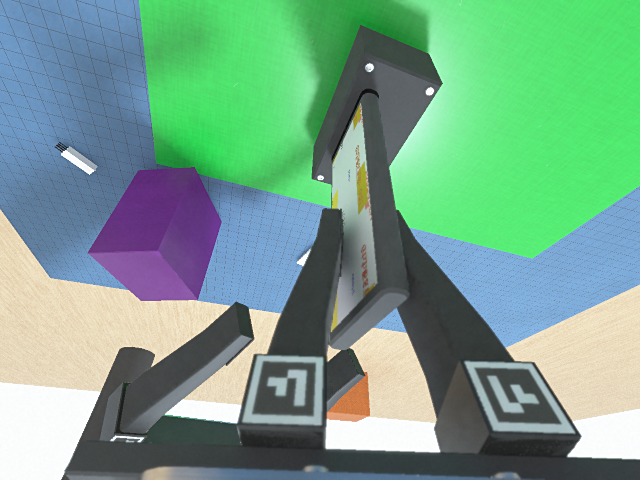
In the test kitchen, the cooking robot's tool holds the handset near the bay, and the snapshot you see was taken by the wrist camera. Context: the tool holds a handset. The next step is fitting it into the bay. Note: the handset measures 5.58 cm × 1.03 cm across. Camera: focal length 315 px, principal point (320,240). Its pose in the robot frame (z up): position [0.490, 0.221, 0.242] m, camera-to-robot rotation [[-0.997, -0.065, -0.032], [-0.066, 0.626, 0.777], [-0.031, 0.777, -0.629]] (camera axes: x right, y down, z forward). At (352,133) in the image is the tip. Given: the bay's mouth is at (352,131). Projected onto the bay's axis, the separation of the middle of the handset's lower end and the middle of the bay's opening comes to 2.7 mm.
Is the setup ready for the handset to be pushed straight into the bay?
Yes. It's lined up and straight, so guide it straight in.

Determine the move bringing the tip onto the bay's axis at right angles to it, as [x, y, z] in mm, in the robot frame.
[0.0, -0.2, 0.0]

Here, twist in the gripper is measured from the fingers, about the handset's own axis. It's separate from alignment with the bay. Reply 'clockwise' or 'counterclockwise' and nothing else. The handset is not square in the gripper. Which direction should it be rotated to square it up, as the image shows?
counterclockwise

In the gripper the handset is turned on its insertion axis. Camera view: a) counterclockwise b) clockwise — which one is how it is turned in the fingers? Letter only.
b

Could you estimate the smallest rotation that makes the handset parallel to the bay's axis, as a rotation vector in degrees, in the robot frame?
[0, 0, 0]

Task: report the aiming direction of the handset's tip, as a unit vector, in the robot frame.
[-0.01, 0.00, -1.00]

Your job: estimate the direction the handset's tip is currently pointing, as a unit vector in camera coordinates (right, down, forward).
[0.04, -0.78, 0.63]

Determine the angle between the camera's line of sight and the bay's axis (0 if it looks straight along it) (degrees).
32

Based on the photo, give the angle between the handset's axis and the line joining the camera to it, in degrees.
32

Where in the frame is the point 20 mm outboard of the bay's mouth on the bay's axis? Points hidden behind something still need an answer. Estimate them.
(354,149)

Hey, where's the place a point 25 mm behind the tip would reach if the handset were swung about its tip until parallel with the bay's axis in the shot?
(354,157)

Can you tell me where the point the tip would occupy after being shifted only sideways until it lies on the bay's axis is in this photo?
(353,133)

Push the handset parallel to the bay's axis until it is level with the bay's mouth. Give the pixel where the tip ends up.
(352,131)

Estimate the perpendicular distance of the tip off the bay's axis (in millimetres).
0
